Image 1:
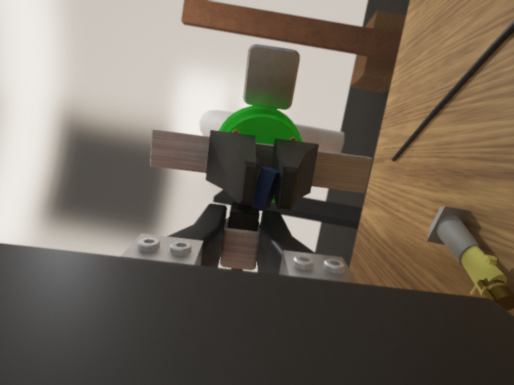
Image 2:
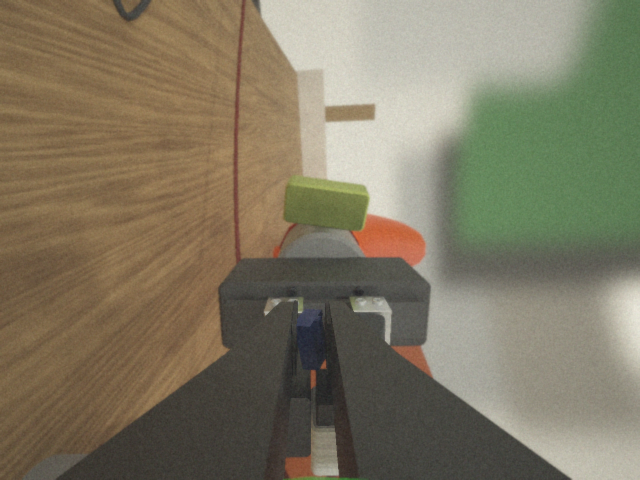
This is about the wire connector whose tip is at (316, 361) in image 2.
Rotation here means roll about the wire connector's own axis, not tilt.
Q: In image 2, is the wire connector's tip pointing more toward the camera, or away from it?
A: Away
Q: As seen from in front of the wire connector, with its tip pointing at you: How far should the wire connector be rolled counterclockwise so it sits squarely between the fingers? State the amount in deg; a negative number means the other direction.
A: -22
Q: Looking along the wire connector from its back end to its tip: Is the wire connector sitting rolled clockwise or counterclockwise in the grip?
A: Clockwise
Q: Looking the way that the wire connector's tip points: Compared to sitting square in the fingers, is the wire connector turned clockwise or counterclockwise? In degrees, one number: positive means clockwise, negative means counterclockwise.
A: 22
